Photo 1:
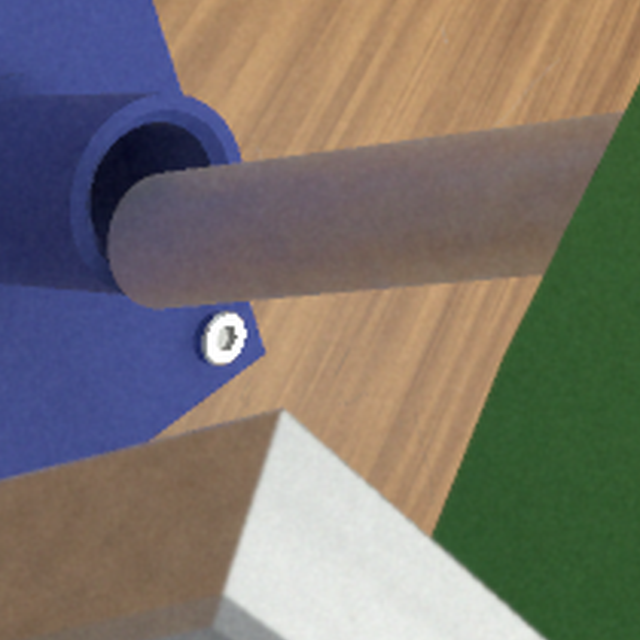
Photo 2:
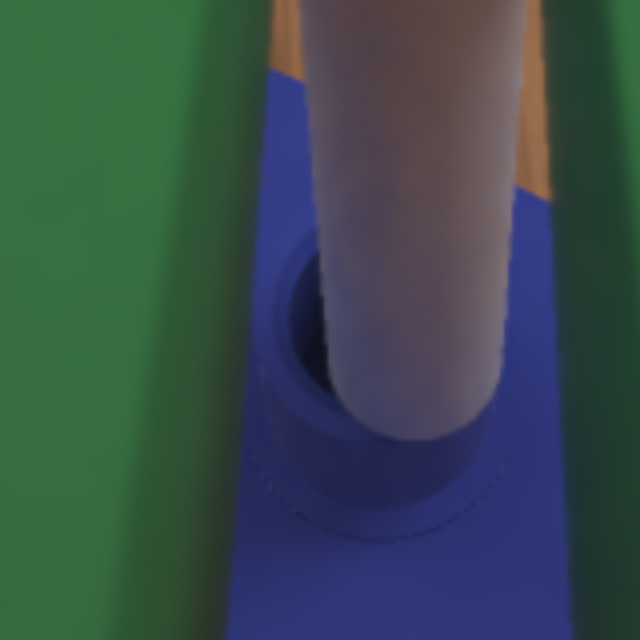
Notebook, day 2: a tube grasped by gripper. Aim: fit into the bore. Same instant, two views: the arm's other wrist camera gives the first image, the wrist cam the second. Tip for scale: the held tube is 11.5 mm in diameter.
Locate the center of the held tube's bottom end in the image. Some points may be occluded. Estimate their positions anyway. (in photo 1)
(164, 240)
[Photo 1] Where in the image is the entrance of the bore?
(161, 193)
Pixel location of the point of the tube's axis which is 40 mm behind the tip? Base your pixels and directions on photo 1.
(544, 197)
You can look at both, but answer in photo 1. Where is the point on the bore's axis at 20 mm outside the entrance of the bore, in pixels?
(324, 200)
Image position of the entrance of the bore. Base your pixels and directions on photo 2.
(380, 309)
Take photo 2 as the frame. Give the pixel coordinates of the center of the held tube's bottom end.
(415, 353)
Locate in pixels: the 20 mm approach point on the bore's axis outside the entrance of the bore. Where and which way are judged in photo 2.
(379, 205)
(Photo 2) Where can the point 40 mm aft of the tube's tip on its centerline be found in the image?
(412, 21)
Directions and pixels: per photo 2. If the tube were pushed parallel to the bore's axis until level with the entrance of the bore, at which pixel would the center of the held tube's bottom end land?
(415, 358)
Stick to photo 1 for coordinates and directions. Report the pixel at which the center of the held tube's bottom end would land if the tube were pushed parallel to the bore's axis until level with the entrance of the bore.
(156, 239)
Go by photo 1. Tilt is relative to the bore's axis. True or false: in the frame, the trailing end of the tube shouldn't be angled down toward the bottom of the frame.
False
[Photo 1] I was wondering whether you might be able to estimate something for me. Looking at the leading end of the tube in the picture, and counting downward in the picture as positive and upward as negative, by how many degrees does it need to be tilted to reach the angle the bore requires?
-7°
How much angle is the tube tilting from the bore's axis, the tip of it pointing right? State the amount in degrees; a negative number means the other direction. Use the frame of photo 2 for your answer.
+1
